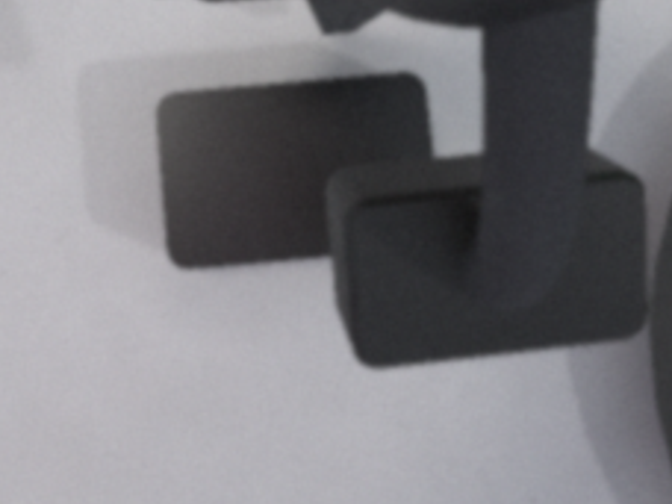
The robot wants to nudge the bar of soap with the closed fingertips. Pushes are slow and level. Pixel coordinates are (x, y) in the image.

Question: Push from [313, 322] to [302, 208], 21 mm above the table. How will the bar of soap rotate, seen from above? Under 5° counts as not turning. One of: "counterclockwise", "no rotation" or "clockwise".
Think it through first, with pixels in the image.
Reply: In the image, it goes mostly up.
The center of mass is at [296, 169].
The push's line passes through the center of mass.
Pushing up, through the center of mass, slides it with almost no turn.
Answer: no rotation
